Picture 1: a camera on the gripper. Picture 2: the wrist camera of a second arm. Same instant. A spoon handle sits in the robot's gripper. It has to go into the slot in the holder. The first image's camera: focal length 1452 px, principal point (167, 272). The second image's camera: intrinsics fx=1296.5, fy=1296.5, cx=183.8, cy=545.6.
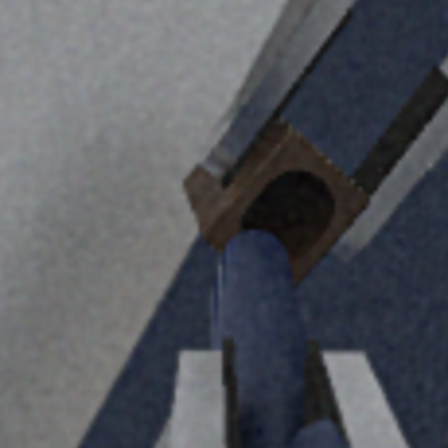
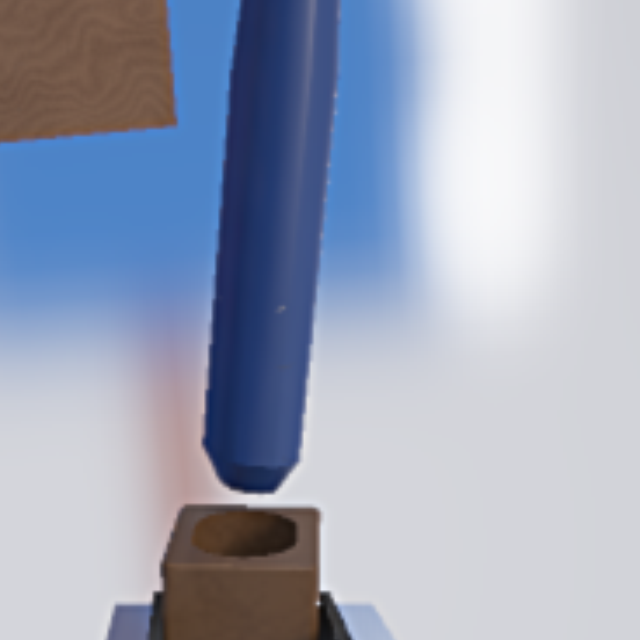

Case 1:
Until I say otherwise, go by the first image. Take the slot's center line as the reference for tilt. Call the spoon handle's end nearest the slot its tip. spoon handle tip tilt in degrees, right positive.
5

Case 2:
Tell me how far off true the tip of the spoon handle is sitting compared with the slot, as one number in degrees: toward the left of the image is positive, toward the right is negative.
-5°

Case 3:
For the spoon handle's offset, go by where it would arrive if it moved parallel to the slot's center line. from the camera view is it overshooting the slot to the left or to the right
to the left

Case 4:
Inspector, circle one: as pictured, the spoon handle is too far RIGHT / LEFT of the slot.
Left

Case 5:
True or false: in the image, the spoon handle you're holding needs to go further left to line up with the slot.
False

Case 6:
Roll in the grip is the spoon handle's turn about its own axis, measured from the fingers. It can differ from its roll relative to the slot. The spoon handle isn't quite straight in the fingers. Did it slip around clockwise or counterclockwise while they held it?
It slipped around clockwise, 16 degrees.

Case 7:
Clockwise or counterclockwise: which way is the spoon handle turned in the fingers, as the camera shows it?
clockwise

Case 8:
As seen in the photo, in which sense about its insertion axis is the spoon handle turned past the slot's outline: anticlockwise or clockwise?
anticlockwise

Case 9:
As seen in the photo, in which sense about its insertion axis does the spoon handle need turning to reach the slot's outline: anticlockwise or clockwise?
clockwise

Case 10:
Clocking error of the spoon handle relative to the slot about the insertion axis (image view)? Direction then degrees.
CCW 25 deg

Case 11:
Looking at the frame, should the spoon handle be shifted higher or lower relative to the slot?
Higher

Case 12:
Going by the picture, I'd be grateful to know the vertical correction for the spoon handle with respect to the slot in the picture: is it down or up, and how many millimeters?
Up, 7.3 mm
